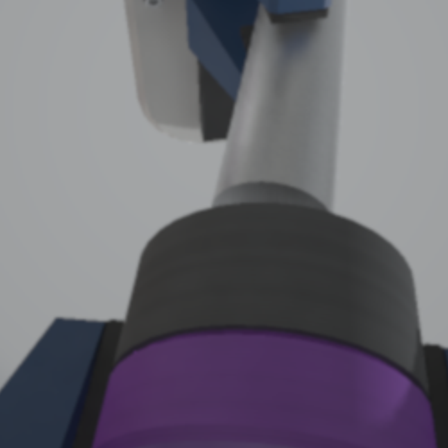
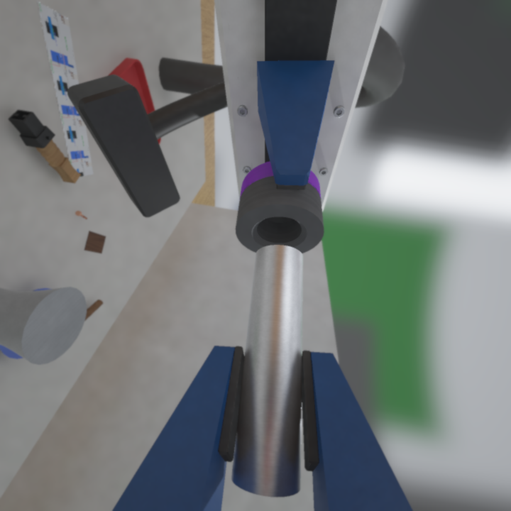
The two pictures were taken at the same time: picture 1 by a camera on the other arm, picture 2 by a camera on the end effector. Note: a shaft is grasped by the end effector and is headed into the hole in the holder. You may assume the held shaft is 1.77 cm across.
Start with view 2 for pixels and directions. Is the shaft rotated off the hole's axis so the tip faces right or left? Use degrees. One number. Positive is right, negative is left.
2
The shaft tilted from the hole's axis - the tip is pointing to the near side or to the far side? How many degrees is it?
4 deg to the near side
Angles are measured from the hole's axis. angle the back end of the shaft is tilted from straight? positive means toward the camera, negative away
-4°
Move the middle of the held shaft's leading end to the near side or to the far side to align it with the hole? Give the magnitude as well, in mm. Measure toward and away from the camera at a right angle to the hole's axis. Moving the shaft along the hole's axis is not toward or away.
0.8 mm to the far side
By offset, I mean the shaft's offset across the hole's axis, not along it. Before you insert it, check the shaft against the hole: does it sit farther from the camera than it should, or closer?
Closer
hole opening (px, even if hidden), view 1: (273, 288)
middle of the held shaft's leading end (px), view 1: (271, 220)
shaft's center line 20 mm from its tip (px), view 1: (286, 121)
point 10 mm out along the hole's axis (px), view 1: (277, 224)
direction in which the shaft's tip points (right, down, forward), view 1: [-0.17, 0.69, -0.70]
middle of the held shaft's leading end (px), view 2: (279, 256)
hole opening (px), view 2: (278, 234)
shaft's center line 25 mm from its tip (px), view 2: (275, 324)
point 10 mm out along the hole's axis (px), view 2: (278, 256)
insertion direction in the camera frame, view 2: [0.07, -0.86, 0.51]
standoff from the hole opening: 10.8 mm
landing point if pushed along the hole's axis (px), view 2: (279, 233)
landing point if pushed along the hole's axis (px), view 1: (266, 288)
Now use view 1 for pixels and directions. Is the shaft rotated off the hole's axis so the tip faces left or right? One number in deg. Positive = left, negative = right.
4
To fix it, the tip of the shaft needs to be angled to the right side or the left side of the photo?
It needs to be angled to the right side.
